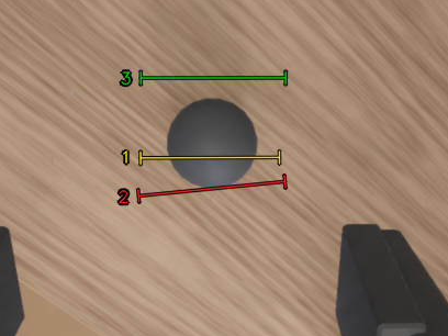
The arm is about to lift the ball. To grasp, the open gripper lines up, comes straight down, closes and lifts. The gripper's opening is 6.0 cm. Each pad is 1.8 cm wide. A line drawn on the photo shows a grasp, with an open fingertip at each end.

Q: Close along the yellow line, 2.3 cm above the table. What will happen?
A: It's held firmly, and lifts cleanly.
